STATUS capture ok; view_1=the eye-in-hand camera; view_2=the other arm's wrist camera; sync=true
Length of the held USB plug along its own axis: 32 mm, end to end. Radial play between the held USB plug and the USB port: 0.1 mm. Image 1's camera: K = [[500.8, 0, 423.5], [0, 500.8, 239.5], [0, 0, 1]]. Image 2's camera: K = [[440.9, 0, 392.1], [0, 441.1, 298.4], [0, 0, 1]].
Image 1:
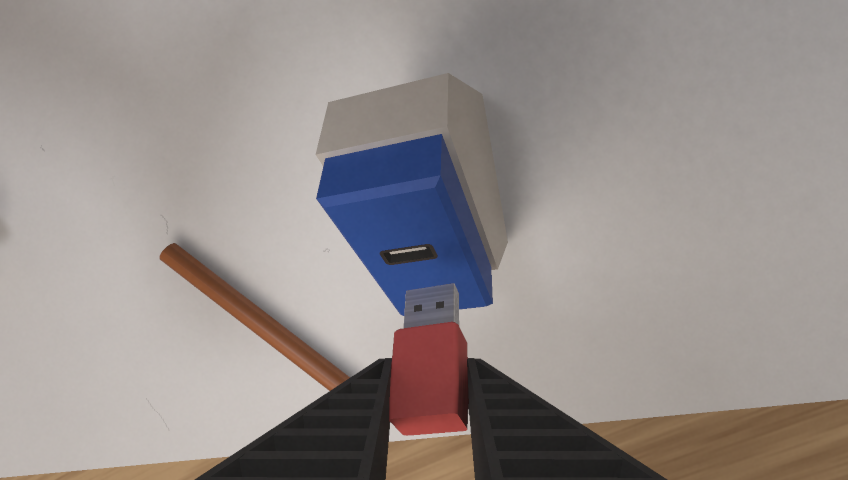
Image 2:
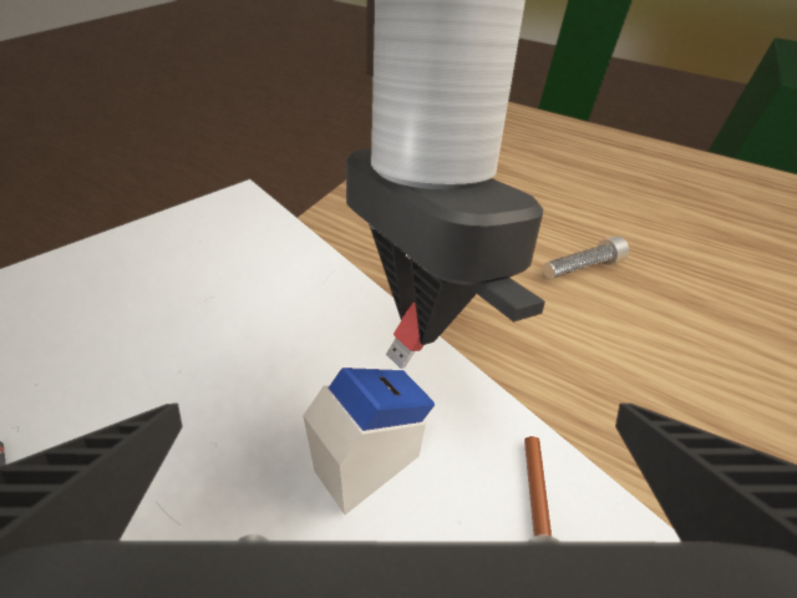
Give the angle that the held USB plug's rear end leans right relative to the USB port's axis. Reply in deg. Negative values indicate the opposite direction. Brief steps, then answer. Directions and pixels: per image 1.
Tip at [432, 291]
30 mm back along its center line: [429, 415]
If it were straight, that would be at [427, 419]
The difference has a component of 0.9 px right
At about 4.96 px/mm, that's 0.9 / 4.96 = 0.2 mm
Its rear end leans asin(0.2 / 30) = 0° that way
Final answer: 0
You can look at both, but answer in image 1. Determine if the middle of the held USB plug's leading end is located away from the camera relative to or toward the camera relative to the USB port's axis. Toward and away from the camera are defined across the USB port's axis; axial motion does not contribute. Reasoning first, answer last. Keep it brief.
Image 1: tip at [432, 291], USB port at [408, 254]
Image 2: tip at [394, 361], USB port at [389, 386]
Let g be the gap along the axis, d the offset away from image 1's camera, and s the offset to the right in image 1
s ≈ 6.4 mm
In image 1 it looks 8.3 mm out along the axis: 0.82 g + 0.57 d - 0.02 s = 8.3
In image 2 it looks -5.4 mm across the axis (right is positive): 0.71 d - 0.7 s = -5.4
Solving: g = 11.2 mm, d = -1.3 mm
Final answer: Toward
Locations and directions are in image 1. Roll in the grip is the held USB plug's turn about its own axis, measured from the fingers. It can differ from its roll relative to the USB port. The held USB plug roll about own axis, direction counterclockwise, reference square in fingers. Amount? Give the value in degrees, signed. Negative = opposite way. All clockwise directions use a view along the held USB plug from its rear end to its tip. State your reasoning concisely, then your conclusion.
Across its tip, its midline runs from [408, 295] to [456, 287]
Square in the fingers, that would run from [407, 291] to [457, 292]
So it's rolled about 17° counterclockwise
Final answer: 17
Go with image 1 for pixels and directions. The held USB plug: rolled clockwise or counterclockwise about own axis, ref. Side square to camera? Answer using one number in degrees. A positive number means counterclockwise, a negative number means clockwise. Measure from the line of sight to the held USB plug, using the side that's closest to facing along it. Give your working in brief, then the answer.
Across its tip, its midline runs from [408, 295] to [456, 287]
Square to the camera, that would run from [407, 290] to [457, 292]
So it's rolled about 18° counterclockwise
Final answer: 18
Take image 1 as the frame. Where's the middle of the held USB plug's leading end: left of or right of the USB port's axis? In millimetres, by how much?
Right, 6.4 mm
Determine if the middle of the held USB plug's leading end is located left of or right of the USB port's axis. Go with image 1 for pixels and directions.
Right
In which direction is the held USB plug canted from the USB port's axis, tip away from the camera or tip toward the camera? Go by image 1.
Away
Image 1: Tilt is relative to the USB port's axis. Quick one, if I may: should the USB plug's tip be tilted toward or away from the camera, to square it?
Toward
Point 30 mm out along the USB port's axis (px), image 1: [400, 367]
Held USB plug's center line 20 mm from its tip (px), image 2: [414, 330]
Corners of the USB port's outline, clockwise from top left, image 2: [379, 378], [384, 378], [399, 394], [394, 394]
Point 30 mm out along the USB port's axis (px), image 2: [422, 340]
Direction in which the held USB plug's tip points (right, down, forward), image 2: [-0.50, 0.83, 0.25]
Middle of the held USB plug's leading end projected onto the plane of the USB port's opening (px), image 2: [382, 377]
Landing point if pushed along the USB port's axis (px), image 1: [433, 253]
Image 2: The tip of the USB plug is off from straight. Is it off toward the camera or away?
away
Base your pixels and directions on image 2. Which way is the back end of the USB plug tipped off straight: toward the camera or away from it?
The back end is tipped toward the camera.
